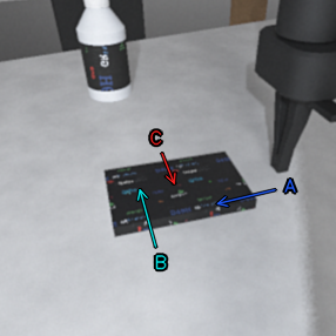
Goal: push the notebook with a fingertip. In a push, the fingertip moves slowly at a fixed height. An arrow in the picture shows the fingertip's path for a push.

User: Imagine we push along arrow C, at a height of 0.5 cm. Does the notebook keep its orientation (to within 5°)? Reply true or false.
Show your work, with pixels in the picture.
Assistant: The push goes from [162, 153] to [174, 183].
In the picture, it goes mostly down.
The center of mass is at [177, 188].
The push's line passes through the center of mass.
Pushing down, through the center of mass, slides it with almost no turn.
Answer: true
